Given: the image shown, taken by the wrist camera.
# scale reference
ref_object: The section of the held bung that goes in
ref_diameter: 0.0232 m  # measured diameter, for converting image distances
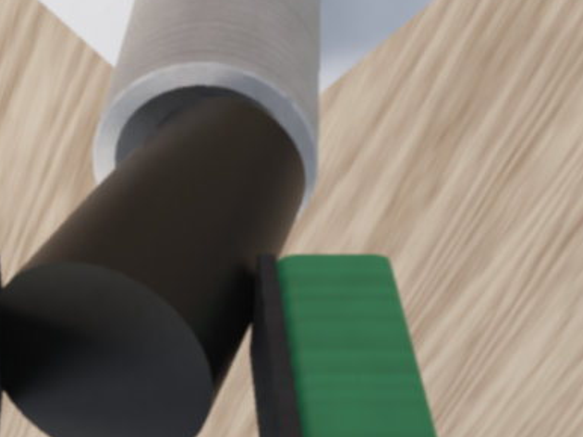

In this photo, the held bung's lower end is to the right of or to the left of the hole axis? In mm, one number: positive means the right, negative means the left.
2.9
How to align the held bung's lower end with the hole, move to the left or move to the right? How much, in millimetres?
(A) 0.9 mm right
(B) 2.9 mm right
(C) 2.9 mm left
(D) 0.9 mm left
C
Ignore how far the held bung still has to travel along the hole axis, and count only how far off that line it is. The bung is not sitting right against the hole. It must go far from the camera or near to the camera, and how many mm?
Far from the camera, by 3.7 mm.
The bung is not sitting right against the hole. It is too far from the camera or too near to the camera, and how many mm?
Too near to the camera, by 3.7 mm.
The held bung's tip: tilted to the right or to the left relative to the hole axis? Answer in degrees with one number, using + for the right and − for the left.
14
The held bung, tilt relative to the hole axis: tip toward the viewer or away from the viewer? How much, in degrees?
2° away
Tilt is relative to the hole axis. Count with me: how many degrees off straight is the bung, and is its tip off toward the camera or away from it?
2 degrees, away from the camera.
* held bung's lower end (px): (225, 173)
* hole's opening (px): (204, 166)
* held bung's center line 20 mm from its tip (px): (172, 252)
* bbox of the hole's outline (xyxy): [114, 85, 295, 240]
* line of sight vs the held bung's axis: 33°
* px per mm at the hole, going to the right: 7.5
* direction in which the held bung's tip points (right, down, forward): [0.36, -0.54, 0.76]
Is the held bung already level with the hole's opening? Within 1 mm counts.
no
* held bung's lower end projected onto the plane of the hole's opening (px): (228, 145)
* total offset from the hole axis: 4.7 mm
